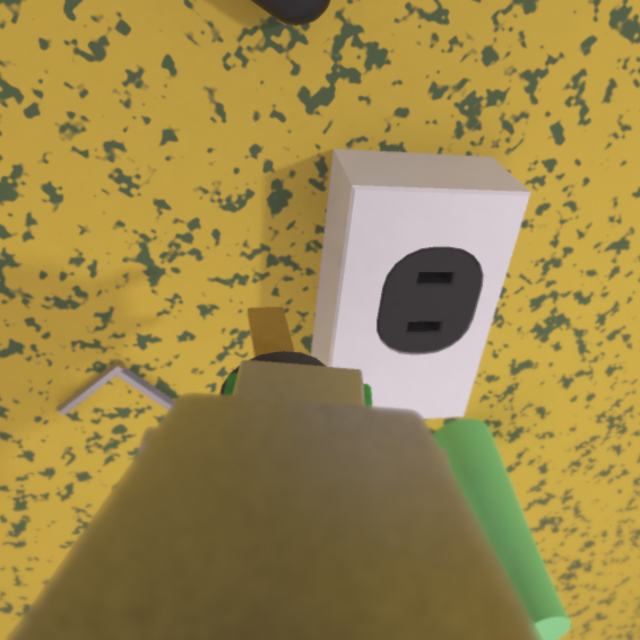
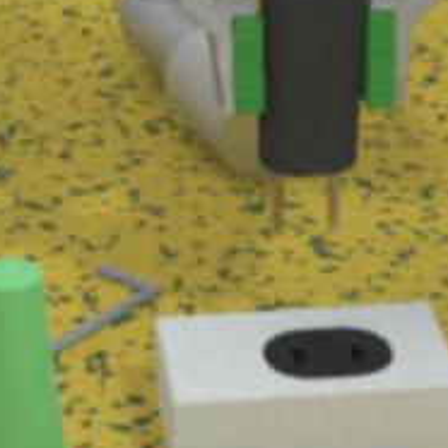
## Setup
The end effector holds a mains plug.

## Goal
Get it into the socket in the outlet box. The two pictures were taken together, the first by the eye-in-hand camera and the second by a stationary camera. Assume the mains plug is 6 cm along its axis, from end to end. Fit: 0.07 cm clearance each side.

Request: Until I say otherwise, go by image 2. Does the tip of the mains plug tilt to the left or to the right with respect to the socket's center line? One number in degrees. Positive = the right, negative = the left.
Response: 0
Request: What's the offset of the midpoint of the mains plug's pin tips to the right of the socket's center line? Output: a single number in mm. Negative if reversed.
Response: -5.7
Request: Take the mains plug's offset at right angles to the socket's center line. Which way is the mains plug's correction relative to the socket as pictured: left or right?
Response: Right
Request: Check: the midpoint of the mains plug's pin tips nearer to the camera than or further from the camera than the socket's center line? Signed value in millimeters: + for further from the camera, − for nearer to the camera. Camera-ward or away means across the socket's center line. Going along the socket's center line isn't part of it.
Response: 36.1
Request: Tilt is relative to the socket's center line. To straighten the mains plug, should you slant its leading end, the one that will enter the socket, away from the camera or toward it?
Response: toward
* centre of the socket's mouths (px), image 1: (429, 303)
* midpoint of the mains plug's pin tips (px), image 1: (263, 337)
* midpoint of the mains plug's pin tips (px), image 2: (305, 228)
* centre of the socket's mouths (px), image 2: (327, 352)
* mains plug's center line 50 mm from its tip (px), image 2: (311, 20)
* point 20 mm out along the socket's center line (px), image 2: (330, 269)
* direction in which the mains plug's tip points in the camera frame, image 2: [-0.02, 0.80, 0.59]
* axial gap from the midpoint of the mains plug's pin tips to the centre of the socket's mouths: 11.7 mm
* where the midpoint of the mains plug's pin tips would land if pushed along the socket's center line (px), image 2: (304, 274)
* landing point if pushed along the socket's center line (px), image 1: (258, 302)
